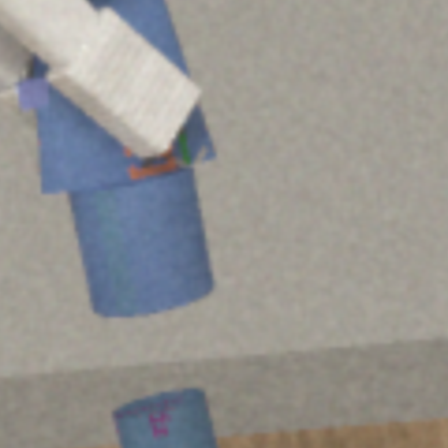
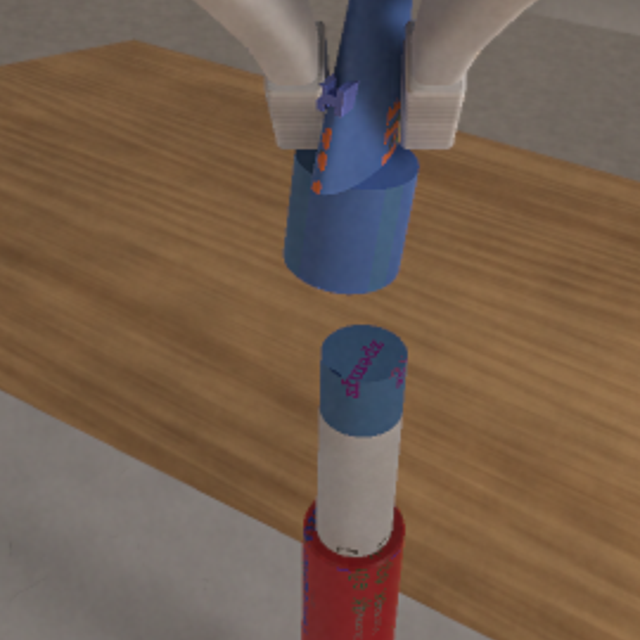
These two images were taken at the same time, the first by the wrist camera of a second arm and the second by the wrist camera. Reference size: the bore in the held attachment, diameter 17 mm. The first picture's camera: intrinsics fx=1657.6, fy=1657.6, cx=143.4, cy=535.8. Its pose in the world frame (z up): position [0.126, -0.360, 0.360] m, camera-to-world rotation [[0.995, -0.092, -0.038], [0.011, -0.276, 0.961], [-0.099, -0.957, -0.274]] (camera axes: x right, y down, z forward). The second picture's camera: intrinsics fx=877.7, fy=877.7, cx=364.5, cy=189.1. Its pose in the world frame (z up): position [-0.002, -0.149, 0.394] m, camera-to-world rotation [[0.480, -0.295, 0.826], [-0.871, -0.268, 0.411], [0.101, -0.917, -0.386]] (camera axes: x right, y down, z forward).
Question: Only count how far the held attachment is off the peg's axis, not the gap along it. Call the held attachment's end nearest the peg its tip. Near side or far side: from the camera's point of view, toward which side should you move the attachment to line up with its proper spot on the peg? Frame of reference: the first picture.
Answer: Near side
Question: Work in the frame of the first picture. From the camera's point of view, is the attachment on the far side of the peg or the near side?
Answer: The far side
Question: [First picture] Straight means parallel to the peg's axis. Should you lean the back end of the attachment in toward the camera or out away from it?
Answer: away
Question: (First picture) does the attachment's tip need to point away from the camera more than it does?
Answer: no
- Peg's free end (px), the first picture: (158, 403)
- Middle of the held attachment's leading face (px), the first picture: (153, 298)
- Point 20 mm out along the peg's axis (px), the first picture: (130, 285)
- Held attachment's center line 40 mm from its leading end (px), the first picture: (105, 54)
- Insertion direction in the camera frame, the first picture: [0.23, 0.93, 0.28]
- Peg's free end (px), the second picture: (364, 352)
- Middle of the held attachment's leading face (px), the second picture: (341, 259)
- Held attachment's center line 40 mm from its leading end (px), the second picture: (374, 48)
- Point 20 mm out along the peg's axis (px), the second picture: (369, 261)
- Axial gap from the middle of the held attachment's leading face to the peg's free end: 15.9 mm
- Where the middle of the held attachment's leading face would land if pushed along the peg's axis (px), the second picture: (338, 329)
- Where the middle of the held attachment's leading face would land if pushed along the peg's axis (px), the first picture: (175, 390)
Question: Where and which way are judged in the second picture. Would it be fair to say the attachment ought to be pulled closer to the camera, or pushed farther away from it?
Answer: pulled
